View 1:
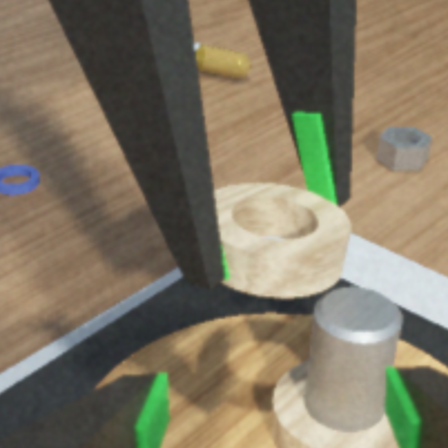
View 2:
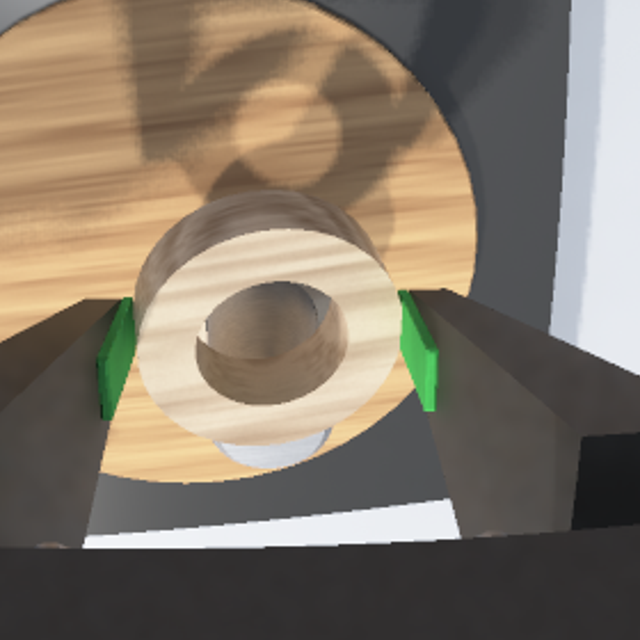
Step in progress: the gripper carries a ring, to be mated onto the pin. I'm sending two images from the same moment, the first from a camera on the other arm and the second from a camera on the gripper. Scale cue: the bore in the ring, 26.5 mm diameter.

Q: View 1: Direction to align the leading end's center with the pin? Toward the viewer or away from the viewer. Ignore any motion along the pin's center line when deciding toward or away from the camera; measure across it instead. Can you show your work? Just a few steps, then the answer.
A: View 1: leading end at (269, 256), pin at (358, 309)
View 2: leading end at (260, 301), pin at (271, 430)
Let g be the gap along the axis, d the offset away from view 1's camera, and s the offset to the right in view 1
s ≈ -28.2 mm
In view 1 it looks 12.0 mm out along the axis: 0.8 g + 0.6 d + 0.04 s = 12.0
In view 2 it looks -23.3 mm out along the axis: 0.67 g - 0.41 d + 0.62 s = -23.3
Solving: g = 2.6 mm, d = 18.4 mm
So: Toward
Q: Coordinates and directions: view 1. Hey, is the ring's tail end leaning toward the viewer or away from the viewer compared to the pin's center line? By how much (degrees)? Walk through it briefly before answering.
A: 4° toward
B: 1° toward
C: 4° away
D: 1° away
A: If it were straight, the ring would be seen about 56° from end-on
It's seen about 60° from end-on
Its tail end leans 60 - 56 = 4° away from the viewer, so its leading end points toward the viewer
So: C
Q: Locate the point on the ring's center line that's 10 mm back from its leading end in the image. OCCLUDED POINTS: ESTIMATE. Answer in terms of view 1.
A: (273, 228)
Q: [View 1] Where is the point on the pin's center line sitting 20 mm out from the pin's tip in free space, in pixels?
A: (367, 251)
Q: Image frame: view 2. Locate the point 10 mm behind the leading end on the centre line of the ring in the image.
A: (269, 334)
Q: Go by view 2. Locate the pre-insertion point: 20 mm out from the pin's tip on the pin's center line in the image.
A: (278, 500)
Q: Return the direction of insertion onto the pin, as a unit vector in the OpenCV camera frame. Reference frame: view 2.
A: [-0.03, -0.55, 0.83]
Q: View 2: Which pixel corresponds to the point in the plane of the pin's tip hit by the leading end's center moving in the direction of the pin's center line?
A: (259, 293)
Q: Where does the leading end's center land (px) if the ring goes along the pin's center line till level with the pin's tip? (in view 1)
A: (269, 263)
